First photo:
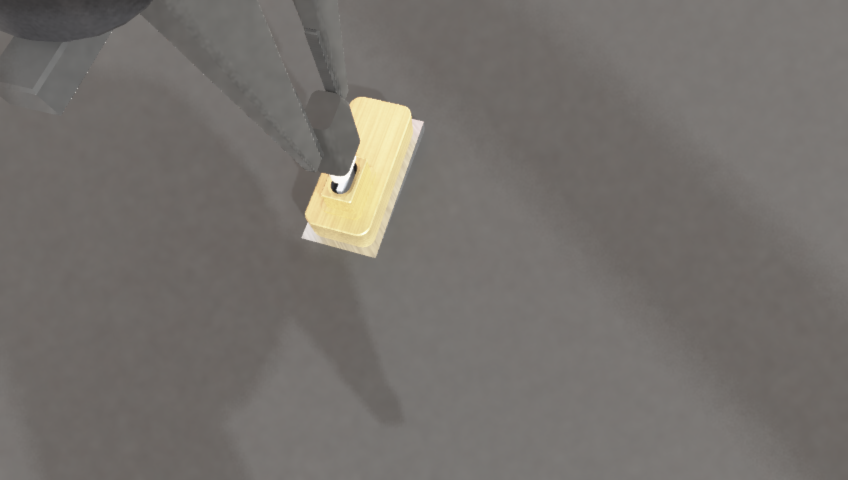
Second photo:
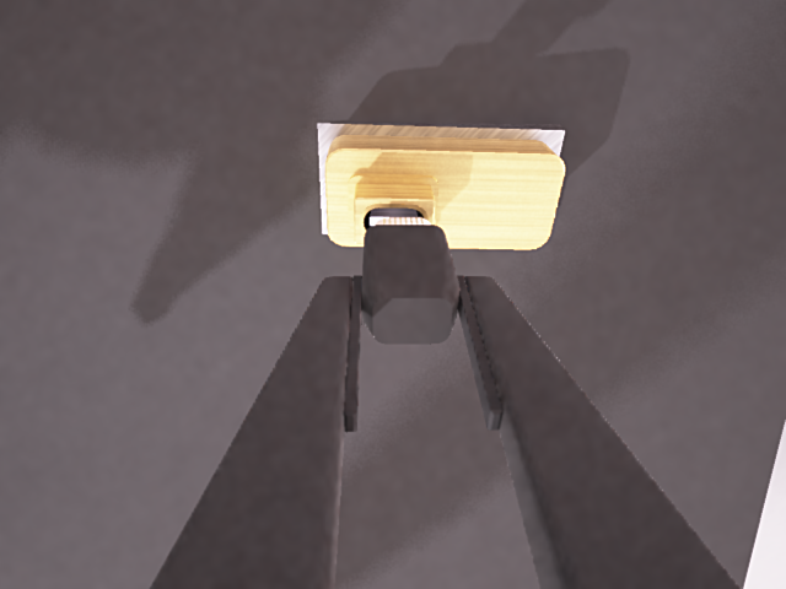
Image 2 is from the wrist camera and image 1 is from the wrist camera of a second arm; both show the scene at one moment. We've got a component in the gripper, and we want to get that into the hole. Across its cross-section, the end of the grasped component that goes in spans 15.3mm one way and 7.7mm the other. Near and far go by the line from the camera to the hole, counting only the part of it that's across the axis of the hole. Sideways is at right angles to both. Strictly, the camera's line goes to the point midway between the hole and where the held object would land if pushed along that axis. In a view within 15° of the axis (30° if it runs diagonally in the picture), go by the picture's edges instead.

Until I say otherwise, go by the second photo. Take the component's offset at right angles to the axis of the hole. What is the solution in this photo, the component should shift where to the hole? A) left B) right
A
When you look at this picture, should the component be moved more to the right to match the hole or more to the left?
left
